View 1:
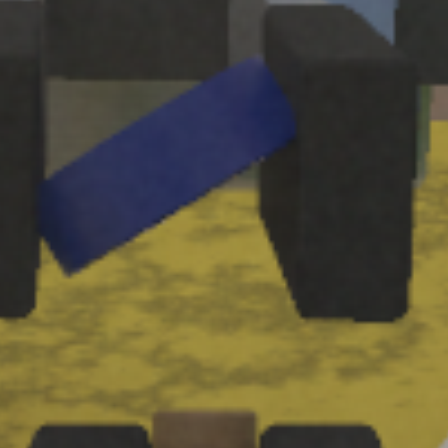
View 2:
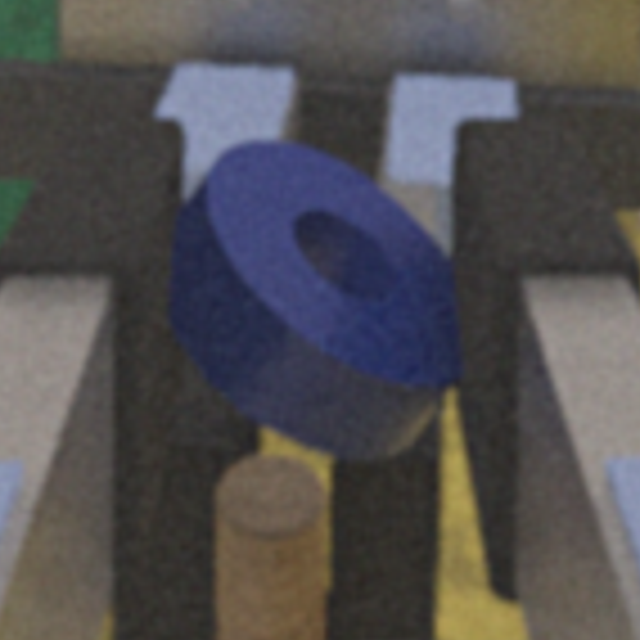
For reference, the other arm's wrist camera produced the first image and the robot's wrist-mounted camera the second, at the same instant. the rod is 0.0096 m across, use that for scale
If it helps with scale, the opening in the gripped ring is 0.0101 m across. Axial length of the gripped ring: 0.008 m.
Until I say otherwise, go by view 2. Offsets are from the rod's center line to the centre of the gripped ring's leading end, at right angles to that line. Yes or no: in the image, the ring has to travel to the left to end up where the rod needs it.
Yes
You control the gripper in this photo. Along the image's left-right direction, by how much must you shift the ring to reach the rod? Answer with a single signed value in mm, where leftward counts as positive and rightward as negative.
+1.6 mm
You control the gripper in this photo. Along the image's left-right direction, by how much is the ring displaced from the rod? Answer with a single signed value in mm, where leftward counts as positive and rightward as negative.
-1.6 mm
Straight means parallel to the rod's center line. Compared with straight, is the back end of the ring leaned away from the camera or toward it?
Away from the camera
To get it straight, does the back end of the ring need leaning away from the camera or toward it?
Toward the camera
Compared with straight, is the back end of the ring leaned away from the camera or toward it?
Away from the camera
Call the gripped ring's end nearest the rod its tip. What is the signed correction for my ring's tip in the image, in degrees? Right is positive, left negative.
31.7°
